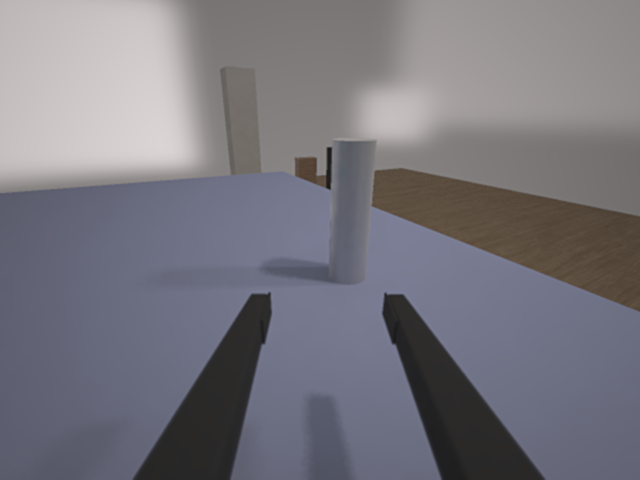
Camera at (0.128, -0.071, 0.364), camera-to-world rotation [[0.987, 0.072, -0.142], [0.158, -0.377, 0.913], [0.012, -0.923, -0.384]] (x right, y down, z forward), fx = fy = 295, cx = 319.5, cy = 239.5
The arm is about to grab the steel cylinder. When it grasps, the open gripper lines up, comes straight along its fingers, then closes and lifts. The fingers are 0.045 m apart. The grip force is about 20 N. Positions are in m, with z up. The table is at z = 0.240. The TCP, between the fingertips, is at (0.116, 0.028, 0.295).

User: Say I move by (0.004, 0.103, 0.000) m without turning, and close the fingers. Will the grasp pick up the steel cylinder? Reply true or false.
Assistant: false

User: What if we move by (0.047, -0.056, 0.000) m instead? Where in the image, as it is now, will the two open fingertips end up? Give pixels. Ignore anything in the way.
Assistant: (404, 478) and (618, 477)

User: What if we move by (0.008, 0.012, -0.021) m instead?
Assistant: (297, 326) and (394, 327)
